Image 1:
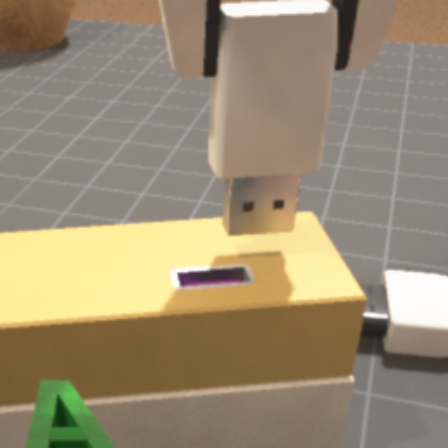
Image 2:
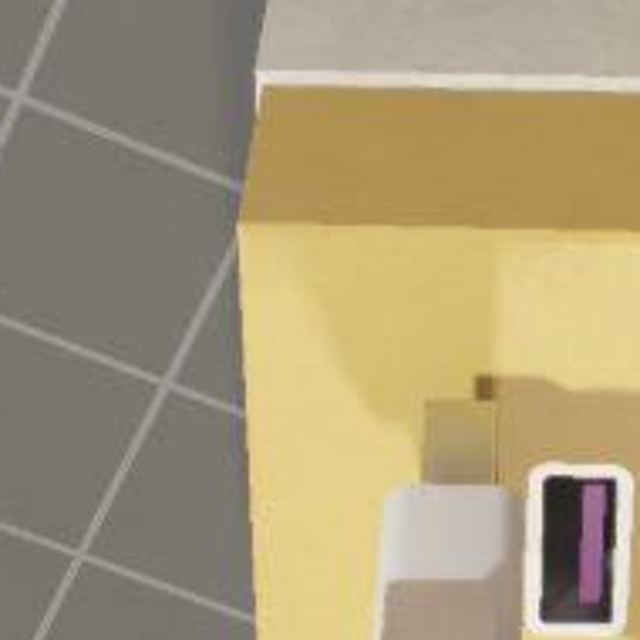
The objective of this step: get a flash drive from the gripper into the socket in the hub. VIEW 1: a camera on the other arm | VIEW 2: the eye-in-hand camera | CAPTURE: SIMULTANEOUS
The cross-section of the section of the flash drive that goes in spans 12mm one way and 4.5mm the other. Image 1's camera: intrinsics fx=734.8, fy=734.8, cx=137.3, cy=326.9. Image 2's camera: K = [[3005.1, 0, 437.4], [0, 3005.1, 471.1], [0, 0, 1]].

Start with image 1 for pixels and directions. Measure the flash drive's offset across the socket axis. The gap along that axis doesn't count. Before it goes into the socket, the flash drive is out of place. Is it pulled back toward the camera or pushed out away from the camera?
Pushed out
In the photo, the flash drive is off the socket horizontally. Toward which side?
The right side
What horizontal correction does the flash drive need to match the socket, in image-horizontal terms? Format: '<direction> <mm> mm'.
left 7 mm
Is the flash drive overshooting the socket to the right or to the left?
right
